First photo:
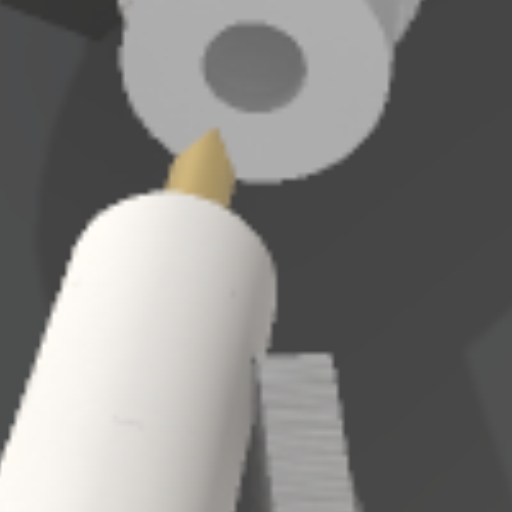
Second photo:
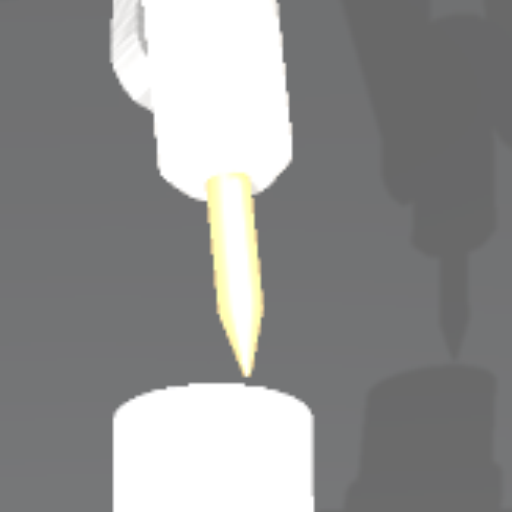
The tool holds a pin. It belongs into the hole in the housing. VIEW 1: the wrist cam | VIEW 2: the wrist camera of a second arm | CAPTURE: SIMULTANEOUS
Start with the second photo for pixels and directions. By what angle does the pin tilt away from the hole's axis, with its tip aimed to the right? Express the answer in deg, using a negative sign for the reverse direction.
5

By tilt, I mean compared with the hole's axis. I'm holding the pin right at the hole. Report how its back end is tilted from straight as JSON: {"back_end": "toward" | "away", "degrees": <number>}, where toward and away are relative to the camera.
{"back_end": "toward", "degrees": 5}

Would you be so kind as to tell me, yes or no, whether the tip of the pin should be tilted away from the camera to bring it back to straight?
No

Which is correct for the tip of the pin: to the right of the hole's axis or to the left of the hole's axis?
right

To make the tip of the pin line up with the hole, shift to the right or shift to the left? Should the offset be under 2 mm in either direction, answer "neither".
left
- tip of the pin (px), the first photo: (214, 132)
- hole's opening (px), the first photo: (254, 68)
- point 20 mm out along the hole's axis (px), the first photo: (216, 240)
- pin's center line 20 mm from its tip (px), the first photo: (174, 280)
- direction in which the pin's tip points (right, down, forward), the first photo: [0.15, -0.57, 0.81]
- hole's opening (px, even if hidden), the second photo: (212, 420)
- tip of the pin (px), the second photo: (247, 375)
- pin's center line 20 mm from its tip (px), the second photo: (226, 168)
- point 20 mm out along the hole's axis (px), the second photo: (211, 218)
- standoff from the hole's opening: 4 mm
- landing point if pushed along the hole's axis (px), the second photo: (247, 420)
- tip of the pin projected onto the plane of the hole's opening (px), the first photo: (222, 97)
